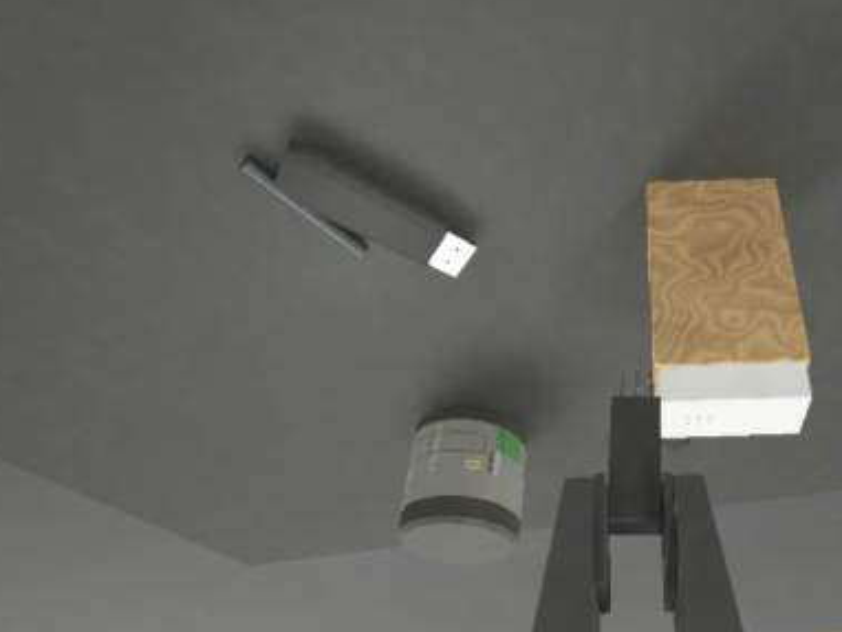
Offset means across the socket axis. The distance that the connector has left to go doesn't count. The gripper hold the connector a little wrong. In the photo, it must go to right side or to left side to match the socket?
Right side

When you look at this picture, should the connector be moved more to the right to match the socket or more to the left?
right

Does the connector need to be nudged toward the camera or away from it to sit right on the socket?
Away from it

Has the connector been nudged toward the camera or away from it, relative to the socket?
Toward it

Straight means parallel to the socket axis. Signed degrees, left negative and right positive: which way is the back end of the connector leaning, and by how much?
-2°

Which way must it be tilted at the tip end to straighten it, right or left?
left
